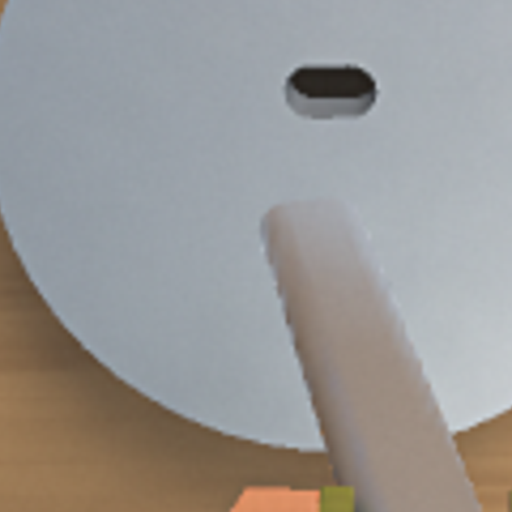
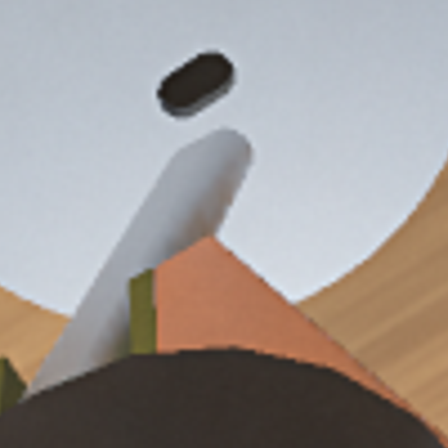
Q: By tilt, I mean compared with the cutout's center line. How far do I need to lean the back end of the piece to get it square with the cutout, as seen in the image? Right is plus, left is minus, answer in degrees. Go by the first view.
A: -13°
